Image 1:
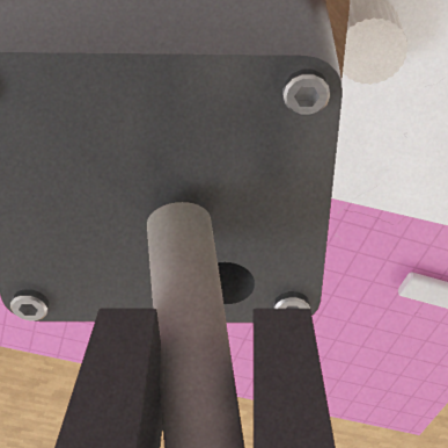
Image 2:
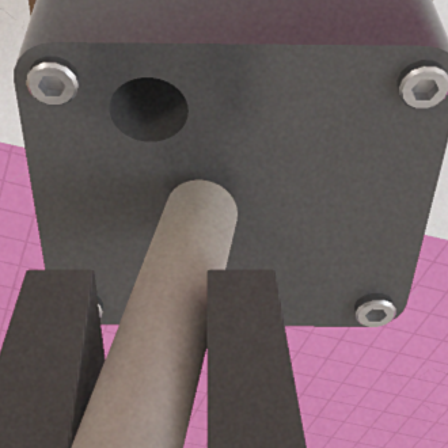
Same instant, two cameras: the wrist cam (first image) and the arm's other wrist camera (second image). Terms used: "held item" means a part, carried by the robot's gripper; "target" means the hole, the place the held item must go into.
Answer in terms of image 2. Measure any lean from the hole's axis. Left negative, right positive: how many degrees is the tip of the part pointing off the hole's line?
9.4°

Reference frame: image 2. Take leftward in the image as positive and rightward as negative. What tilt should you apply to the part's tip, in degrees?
9.4°

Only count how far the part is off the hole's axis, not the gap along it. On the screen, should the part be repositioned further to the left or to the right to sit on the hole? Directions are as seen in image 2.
It should be repositioned further to the left.

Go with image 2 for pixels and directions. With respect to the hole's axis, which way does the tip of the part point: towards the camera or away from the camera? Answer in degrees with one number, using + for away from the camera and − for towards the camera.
11.1

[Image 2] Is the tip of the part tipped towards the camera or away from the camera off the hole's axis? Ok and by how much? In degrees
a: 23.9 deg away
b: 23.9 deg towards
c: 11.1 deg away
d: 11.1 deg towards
c

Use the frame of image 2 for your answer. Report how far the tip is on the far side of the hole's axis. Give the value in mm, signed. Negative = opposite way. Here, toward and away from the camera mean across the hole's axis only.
16.1
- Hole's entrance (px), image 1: [225, 283]
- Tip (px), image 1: [179, 223]
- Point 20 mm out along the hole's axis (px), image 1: [221, 370]
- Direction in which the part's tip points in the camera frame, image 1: [-0.15, -0.78, 0.61]
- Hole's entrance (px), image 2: [148, 110]
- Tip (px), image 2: [201, 211]
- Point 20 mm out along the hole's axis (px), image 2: [139, 208]
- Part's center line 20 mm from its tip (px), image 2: [177, 291]
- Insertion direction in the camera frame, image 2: [0.00, -0.65, 0.76]
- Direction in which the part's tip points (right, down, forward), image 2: [0.15, -0.48, 0.87]
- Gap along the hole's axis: 2.5 mm
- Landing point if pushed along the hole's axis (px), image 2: [201, 200]
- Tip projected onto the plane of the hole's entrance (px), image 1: [180, 213]
